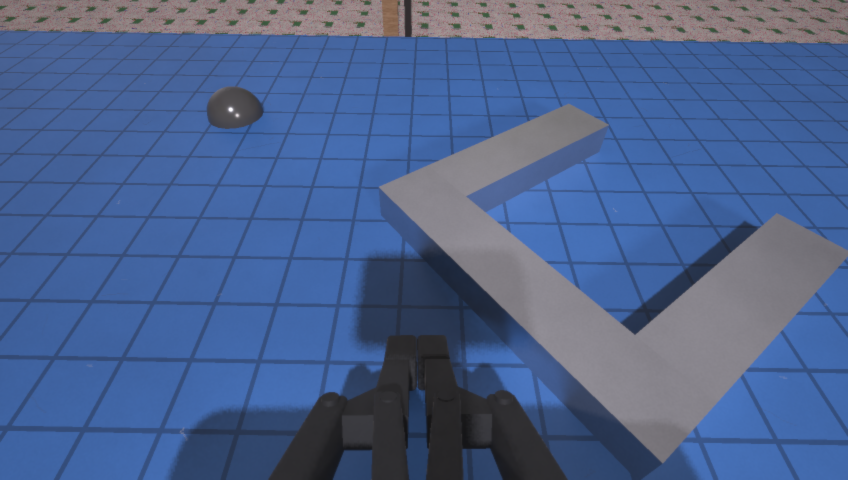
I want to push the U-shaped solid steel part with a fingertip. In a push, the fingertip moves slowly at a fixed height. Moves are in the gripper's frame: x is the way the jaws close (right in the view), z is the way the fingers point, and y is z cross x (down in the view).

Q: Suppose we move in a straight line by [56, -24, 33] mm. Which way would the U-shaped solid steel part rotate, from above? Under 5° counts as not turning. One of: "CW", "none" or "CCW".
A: none
